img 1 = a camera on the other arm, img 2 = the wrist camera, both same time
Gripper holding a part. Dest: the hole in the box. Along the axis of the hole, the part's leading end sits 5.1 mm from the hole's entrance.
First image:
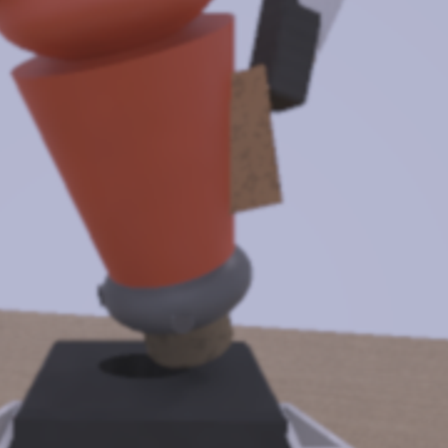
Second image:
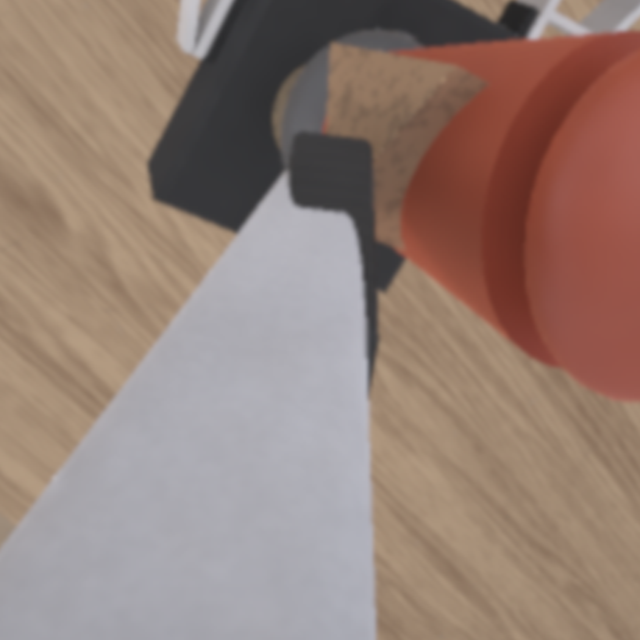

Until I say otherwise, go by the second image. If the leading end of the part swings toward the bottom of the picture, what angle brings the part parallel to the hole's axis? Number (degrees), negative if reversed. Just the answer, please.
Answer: -7

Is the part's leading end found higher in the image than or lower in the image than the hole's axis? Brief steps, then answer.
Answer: Leading end at [318, 114], hole at [348, 143]
Gap along the axis ≈ 5.1 mm
Pushed straight in, it lands at [310, 103]
Its miss has a component of 43.0 px toward the top of the picture
Scale that way ≈ 6.24 px/mm
Offset = 43.0 / 6.24 = 6.9 mm
So: higher

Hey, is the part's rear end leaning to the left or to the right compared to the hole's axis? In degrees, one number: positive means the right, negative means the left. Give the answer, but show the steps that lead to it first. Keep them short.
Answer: Leading end at [318, 114]
50 mm back along its center line: [592, 198]
If it were straight, that would be at [440, 289]
The difference has a component of 160.8 px to the right
At about 9.68 px/mm, that's 160.8 / 9.68 = 16.6 mm
Its rear end leans asin(16.6 / 50) = 19° that way, so its leading end points to the left
So: 19

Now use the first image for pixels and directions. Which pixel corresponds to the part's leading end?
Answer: [190, 343]

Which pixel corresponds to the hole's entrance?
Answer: [143, 365]

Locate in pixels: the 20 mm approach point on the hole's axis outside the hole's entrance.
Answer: [144, 259]

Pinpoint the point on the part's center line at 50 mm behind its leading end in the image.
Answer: [125, 60]

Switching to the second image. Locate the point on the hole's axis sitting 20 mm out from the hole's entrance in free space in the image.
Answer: [387, 197]

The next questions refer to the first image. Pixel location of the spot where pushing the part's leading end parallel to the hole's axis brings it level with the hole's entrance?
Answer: [190, 370]

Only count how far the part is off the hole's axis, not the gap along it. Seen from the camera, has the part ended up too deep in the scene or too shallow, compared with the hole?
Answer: Too shallow

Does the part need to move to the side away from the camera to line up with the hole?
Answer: Yes
